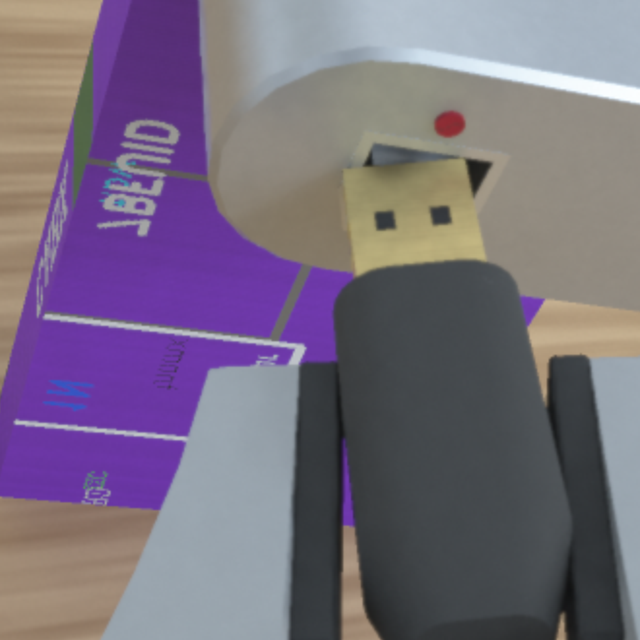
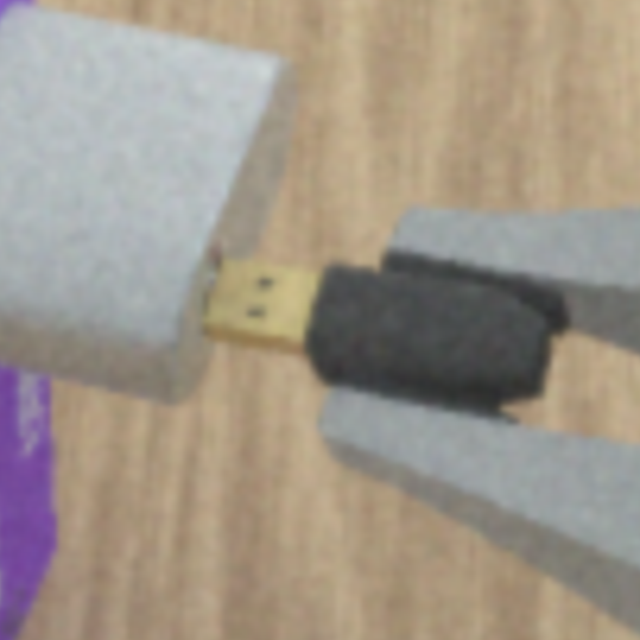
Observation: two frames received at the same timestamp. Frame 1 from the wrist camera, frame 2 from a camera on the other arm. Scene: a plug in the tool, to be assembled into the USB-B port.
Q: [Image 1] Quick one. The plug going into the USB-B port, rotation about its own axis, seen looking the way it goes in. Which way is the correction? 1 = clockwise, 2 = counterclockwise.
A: 1

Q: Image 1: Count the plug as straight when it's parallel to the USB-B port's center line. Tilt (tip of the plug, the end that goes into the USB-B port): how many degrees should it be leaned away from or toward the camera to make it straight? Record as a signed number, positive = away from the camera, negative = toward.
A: -7.5°

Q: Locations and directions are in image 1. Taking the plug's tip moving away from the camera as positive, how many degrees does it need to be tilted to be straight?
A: -7.5°

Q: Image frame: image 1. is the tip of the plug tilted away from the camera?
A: yes

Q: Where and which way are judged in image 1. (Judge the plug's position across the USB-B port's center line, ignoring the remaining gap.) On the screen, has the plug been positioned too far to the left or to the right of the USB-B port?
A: It has been positioned too far to the left.
